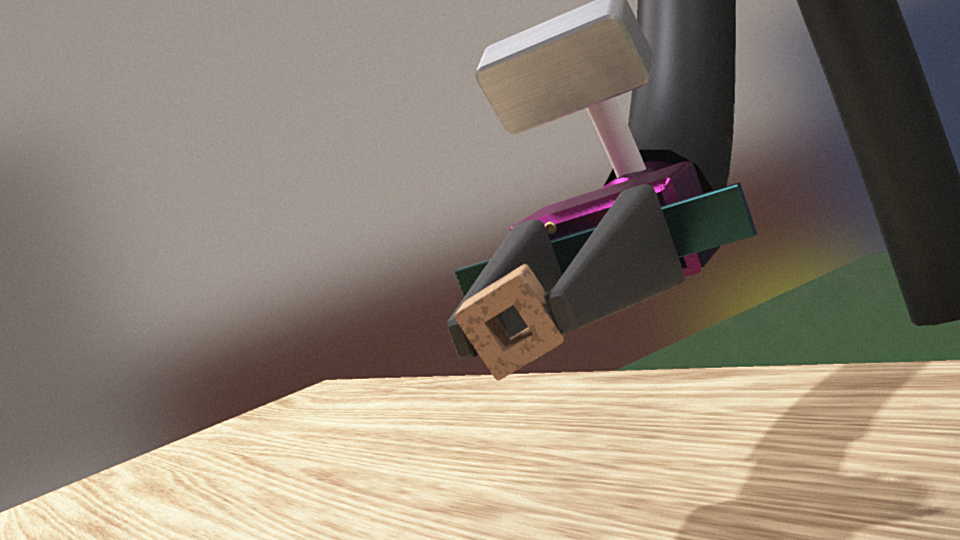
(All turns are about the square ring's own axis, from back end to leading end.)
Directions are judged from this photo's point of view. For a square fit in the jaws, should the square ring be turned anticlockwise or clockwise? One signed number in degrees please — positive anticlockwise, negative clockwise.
-13
